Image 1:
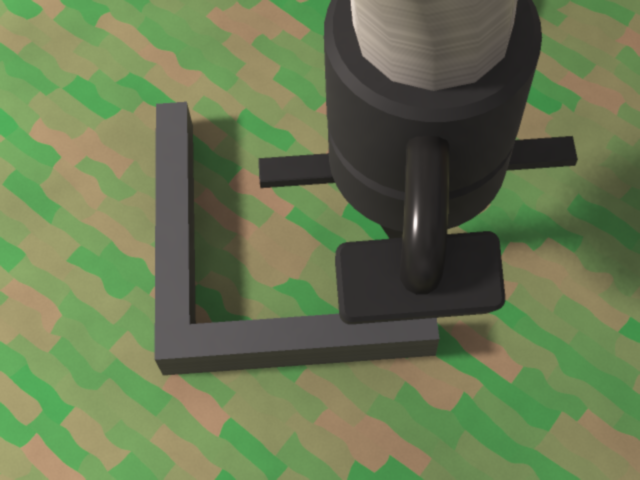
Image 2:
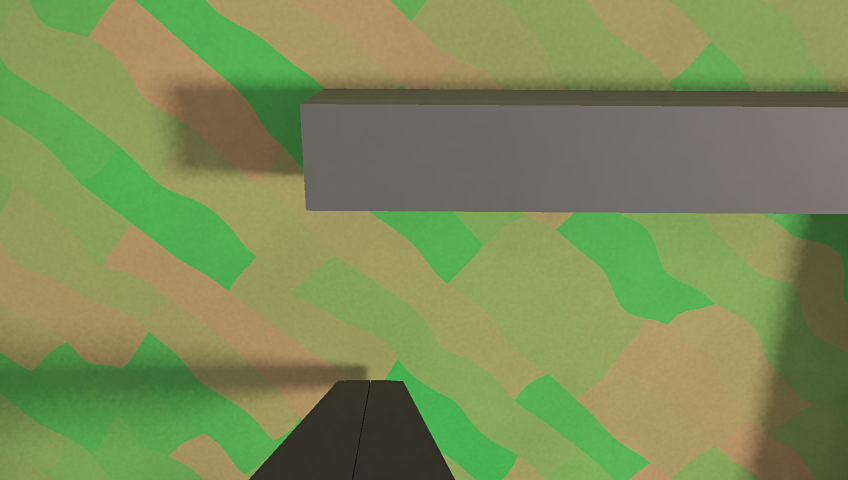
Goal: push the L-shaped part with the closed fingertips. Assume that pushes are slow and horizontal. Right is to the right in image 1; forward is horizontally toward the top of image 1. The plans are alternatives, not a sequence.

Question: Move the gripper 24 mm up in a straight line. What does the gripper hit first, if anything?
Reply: Nothing

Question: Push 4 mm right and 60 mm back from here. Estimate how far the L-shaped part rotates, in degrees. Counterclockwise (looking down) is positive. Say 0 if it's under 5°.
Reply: -13

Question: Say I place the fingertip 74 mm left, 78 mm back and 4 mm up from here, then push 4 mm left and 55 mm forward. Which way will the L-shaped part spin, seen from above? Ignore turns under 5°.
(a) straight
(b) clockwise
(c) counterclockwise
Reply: a

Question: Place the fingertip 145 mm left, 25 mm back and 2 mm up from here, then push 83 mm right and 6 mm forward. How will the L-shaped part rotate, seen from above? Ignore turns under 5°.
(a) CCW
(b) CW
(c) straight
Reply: c

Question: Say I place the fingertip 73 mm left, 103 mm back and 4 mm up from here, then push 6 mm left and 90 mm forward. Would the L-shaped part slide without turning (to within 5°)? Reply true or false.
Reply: true

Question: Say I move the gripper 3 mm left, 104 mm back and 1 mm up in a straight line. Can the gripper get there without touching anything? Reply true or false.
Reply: false
